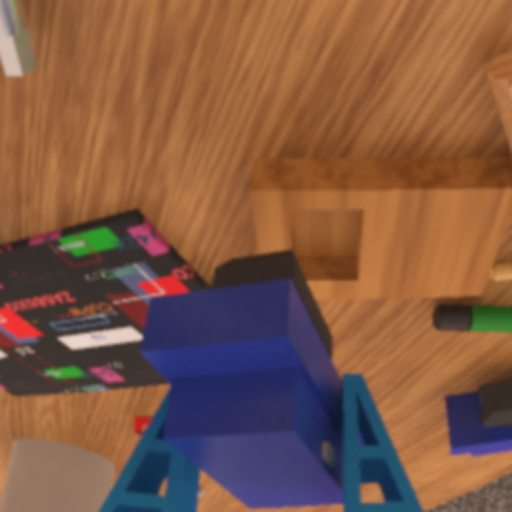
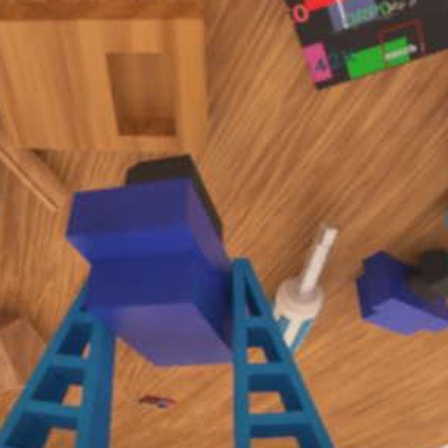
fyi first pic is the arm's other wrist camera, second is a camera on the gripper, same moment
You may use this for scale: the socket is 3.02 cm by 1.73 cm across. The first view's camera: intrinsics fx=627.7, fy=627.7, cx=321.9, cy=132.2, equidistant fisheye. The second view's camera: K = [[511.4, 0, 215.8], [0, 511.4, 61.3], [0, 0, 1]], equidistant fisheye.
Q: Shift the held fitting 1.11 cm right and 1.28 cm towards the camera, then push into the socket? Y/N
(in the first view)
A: No. That move goes the wrong way. Swing the held fitting's tail end 4° away from the camera, pivoting on its leading end. Roll it 15° clockwise, as seen from its tail end. Move the held fitting 1.11 cm right and 1.28 cm away from the camera. Then slide it straight in.

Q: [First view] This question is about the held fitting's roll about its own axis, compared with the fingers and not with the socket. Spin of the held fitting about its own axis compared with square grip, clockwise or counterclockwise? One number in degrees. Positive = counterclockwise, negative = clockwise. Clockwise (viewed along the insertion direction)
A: 15

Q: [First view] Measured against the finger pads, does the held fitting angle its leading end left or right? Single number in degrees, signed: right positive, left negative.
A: 0

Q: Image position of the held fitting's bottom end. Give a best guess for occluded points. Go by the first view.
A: (278, 285)

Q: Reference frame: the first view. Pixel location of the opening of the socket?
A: (326, 247)

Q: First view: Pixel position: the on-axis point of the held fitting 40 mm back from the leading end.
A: (269, 460)

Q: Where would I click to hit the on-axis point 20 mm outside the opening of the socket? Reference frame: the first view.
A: (327, 316)

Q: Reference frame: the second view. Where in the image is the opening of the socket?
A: (142, 97)

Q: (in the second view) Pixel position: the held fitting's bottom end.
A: (178, 184)

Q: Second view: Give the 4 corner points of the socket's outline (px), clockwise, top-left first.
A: (104, 52), (170, 52), (176, 136), (118, 135)

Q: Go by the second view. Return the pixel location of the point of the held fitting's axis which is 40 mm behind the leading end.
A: (171, 327)

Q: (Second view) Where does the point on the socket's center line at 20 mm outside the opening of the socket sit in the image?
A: (133, 149)

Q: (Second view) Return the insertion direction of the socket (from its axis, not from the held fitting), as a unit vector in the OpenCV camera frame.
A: [0.00, -0.59, 0.81]

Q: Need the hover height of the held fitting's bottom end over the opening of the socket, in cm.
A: 1.99 cm

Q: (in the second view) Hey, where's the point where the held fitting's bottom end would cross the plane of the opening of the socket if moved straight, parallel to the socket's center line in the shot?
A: (182, 132)

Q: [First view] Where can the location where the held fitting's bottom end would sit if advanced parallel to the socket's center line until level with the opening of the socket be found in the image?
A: (281, 214)

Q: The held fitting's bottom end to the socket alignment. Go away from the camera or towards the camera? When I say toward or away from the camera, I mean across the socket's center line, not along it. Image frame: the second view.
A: Towards

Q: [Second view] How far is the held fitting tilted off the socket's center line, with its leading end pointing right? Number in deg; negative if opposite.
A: -1

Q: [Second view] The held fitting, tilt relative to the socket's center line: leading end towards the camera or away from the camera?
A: Towards

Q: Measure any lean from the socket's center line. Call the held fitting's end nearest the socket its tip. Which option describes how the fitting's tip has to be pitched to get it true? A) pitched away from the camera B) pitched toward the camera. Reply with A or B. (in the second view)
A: A
